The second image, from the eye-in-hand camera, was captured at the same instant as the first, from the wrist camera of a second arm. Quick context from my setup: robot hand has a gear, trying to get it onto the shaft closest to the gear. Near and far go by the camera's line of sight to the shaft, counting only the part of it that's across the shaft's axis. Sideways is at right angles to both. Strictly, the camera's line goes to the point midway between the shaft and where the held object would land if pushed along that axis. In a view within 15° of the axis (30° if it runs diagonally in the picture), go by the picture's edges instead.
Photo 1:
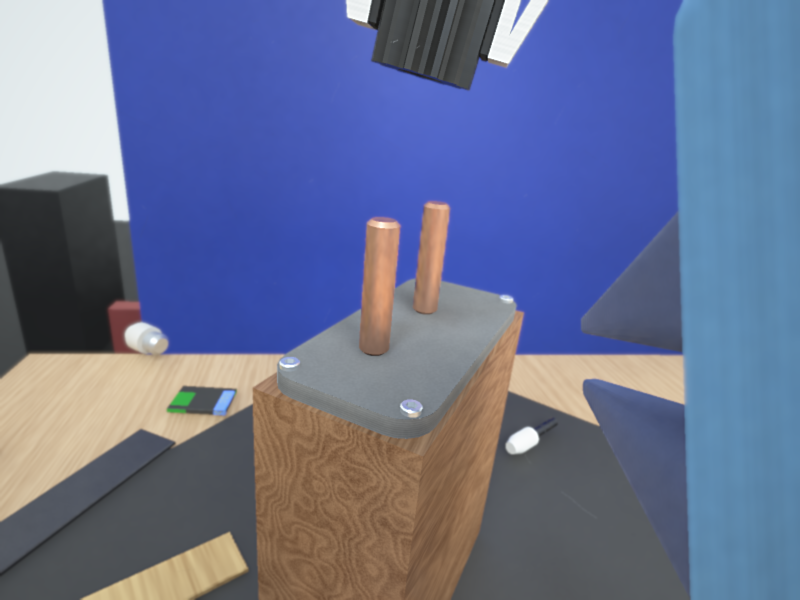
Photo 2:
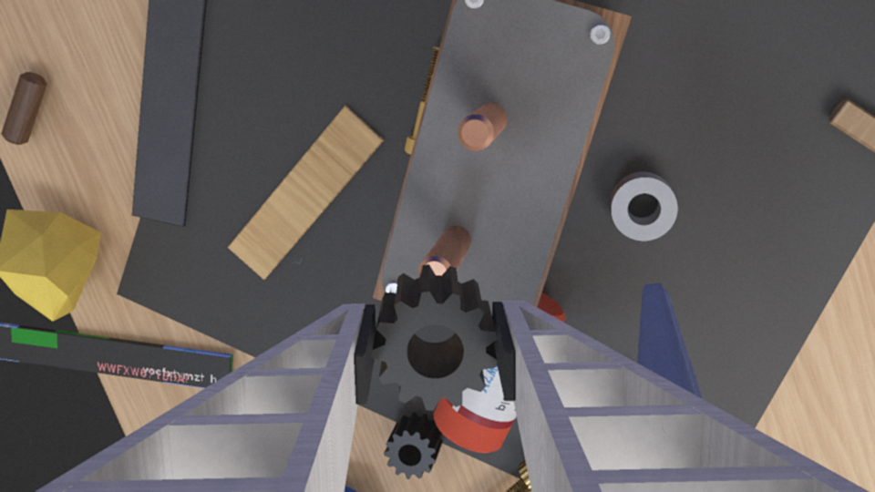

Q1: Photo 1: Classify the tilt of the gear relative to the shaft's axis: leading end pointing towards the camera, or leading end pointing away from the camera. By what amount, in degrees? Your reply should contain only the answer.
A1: away, 2°
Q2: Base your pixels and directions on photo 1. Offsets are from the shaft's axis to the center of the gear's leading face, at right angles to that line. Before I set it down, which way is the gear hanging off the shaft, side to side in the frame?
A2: Right
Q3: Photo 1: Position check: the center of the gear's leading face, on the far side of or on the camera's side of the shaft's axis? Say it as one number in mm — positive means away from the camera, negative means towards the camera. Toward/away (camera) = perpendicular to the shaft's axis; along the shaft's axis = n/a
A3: -1.2
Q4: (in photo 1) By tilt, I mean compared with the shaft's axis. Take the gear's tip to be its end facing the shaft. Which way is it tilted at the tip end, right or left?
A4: left
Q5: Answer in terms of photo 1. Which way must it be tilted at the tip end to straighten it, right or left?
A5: right
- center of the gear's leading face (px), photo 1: (420, 75)
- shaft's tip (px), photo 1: (384, 219)
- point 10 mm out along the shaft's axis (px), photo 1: (386, 183)
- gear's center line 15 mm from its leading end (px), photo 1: (438, 7)
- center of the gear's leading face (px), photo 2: (434, 318)
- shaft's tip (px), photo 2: (434, 274)
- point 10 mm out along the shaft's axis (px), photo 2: (427, 284)
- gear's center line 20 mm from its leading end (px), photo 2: (435, 349)
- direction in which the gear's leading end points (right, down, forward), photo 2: [-0.01, -0.23, 0.97]
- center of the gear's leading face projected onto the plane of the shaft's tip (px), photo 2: (458, 275)
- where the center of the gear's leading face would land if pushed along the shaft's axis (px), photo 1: (406, 222)
